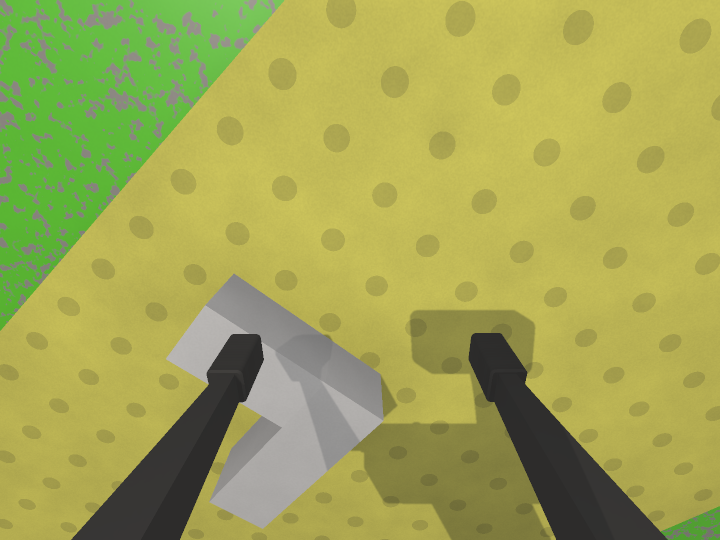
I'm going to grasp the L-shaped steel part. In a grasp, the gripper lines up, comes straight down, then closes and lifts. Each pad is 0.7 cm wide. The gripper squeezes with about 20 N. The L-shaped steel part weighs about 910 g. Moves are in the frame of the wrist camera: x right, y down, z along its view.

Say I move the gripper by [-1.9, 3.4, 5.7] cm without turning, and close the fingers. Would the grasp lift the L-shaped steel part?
Yes.

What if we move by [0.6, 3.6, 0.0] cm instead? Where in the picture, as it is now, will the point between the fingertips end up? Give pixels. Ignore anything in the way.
[385, 470]
